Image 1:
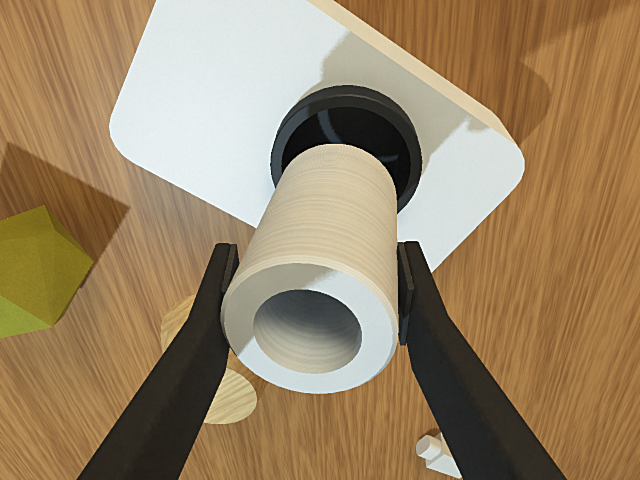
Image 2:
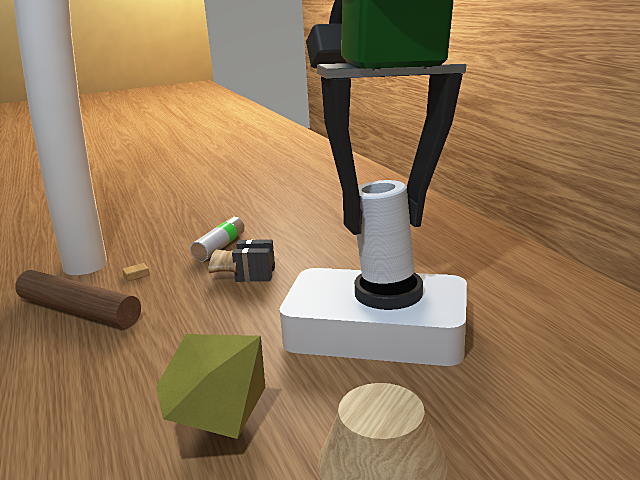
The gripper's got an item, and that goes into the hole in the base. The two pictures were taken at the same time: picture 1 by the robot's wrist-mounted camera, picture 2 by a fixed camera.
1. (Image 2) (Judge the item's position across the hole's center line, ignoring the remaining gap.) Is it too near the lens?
Yes
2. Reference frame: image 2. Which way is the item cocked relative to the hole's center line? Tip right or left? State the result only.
Right
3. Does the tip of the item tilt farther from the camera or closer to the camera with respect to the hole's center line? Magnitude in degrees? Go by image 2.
Closer, 1°
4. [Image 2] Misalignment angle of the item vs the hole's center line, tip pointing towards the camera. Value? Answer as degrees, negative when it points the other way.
1
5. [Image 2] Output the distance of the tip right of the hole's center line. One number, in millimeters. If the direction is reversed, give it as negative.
-0.2
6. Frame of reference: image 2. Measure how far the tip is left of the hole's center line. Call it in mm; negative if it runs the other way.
0.2
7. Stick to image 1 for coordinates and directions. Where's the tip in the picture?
x=336, y=200
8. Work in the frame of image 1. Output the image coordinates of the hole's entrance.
x=345, y=169
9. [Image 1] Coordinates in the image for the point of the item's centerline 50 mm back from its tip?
x=315, y=296
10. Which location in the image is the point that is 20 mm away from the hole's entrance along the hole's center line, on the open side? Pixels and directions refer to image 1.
x=344, y=199
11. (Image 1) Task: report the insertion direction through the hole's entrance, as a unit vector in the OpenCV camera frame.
[0.05, -0.56, 0.82]
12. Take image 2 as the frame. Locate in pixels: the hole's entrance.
x=388, y=281
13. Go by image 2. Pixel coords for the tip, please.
x=388, y=271
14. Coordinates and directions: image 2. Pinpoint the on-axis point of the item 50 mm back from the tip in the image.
x=380, y=205
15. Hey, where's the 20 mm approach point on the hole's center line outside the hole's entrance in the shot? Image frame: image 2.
x=388, y=256
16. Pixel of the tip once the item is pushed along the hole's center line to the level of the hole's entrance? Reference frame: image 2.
x=388, y=285
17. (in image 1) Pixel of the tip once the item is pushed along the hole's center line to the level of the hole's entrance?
x=337, y=184
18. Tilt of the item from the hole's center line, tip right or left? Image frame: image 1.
Right
